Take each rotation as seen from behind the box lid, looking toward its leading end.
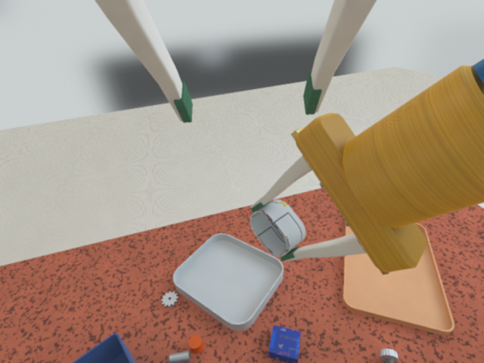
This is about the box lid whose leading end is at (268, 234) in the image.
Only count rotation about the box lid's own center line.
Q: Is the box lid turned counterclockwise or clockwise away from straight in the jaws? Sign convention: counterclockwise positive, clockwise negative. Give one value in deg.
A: -8
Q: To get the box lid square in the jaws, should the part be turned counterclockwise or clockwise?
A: Counterclockwise
